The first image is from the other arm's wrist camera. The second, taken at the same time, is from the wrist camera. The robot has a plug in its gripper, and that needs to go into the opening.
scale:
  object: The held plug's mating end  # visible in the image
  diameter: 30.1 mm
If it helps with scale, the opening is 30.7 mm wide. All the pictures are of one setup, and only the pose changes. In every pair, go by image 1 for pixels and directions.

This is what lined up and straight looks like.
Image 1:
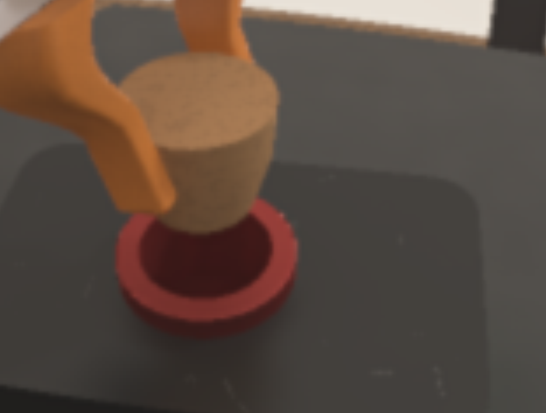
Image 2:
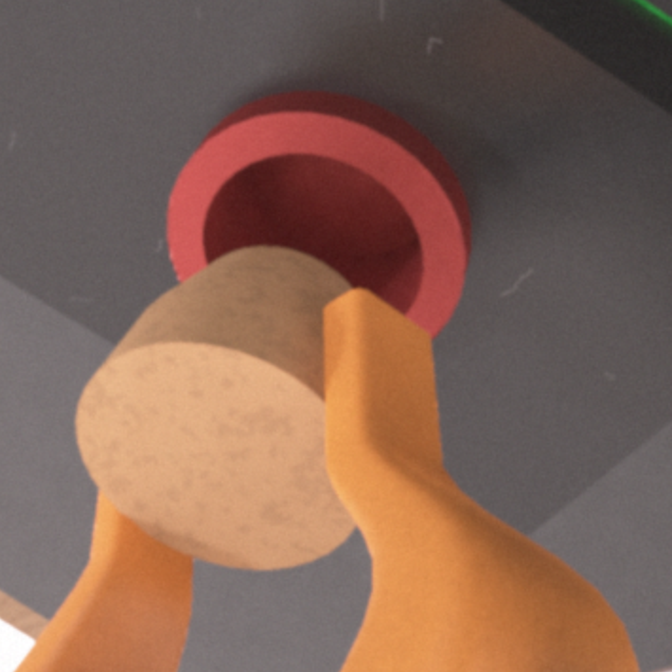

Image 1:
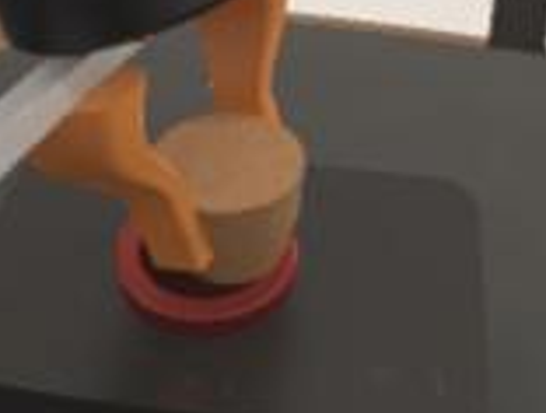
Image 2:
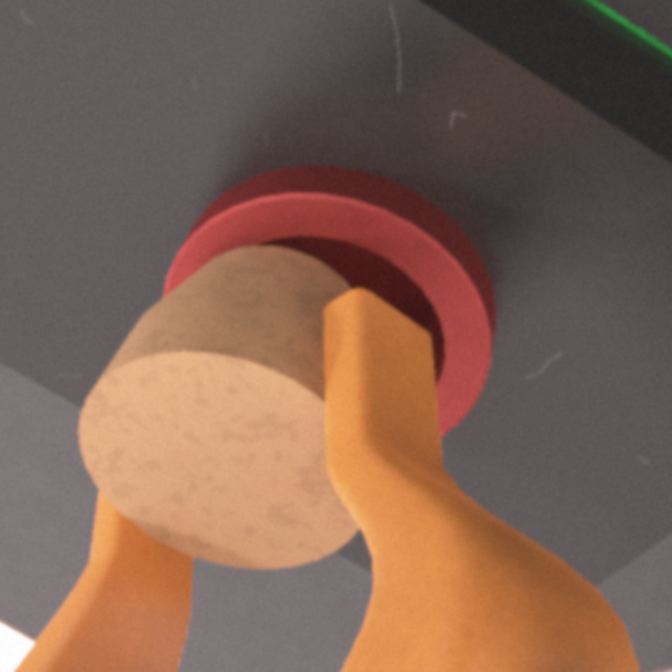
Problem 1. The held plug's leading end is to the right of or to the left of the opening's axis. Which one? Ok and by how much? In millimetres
Right, 6.1 mm
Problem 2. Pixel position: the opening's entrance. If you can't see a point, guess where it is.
(205, 247)
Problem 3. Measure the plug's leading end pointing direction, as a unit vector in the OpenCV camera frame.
[-0.03, 0.74, 0.67]
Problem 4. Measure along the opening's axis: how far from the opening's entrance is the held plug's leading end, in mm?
0.4 mm

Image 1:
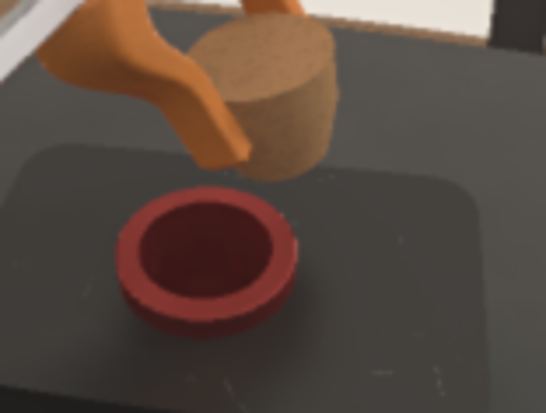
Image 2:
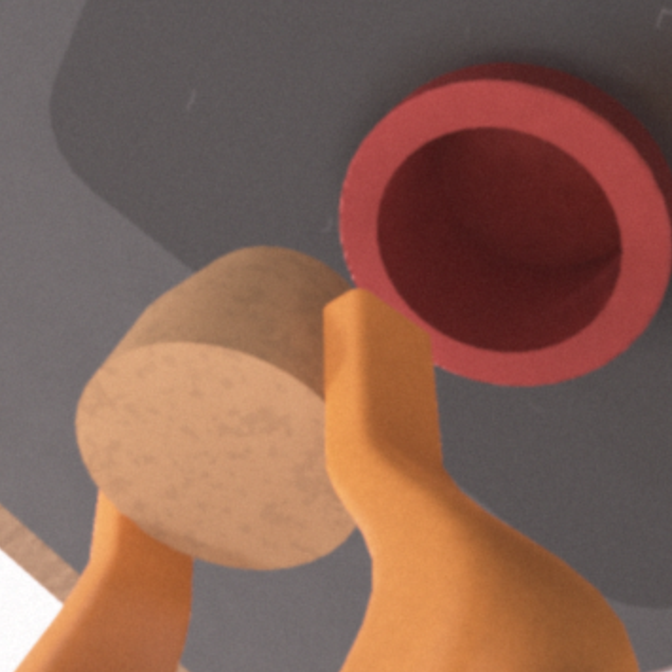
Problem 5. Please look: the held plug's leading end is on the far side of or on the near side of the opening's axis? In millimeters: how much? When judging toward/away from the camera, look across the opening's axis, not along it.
Far side, 14.5 mm
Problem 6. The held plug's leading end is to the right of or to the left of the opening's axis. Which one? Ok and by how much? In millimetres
Right, 17.1 mm
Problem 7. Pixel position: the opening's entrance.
(205, 247)
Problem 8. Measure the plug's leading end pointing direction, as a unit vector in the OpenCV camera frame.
[0.14, 0.71, 0.69]
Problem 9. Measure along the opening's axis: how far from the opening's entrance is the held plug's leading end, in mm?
17.2 mm

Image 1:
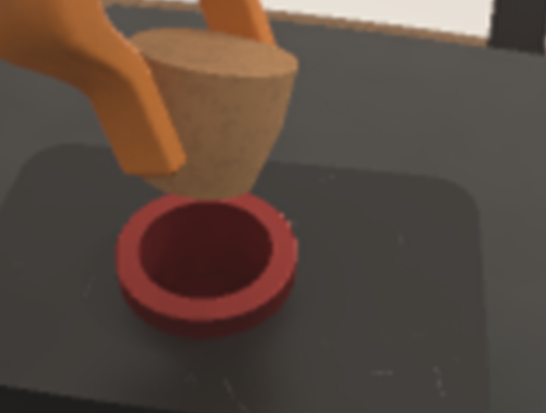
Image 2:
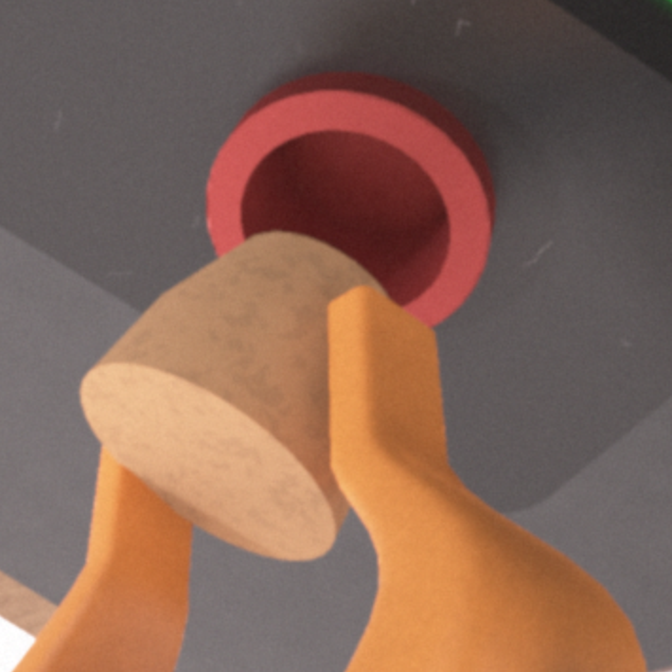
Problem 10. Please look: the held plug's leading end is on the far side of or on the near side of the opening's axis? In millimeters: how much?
Near side, 6.3 mm
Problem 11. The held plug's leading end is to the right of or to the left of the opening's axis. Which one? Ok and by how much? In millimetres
Left, 0.8 mm
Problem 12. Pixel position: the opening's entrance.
(205, 247)
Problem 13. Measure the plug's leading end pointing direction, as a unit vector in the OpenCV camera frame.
[-0.19, 0.90, 0.39]
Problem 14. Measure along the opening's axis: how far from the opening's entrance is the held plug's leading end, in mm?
27.5 mm

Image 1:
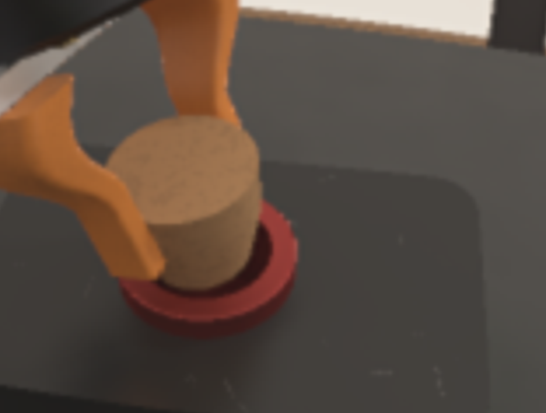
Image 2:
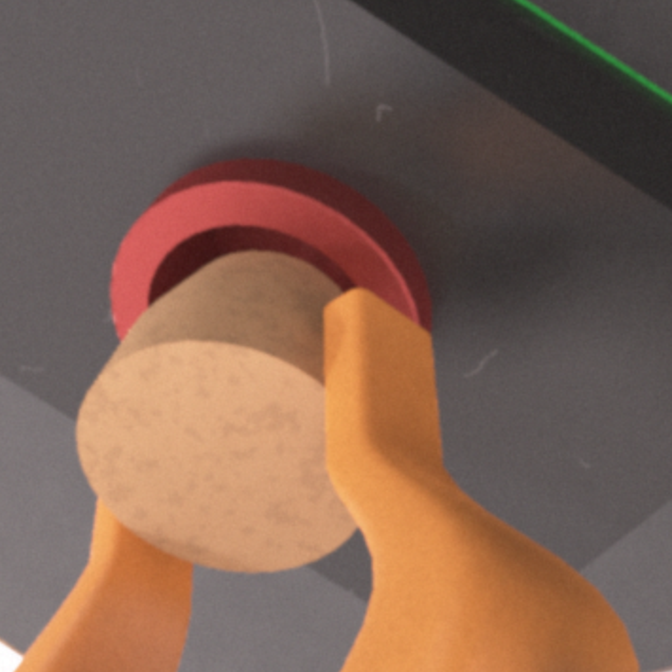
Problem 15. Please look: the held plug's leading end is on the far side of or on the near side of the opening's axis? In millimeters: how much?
Near side, 1.8 mm
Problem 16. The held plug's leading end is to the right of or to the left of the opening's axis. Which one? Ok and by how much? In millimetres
Left, 1.1 mm
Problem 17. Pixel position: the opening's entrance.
(205, 247)
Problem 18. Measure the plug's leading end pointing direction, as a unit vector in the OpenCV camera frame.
[0.06, 0.70, 0.71]
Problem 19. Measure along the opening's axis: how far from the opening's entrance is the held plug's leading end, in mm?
1.5 mm
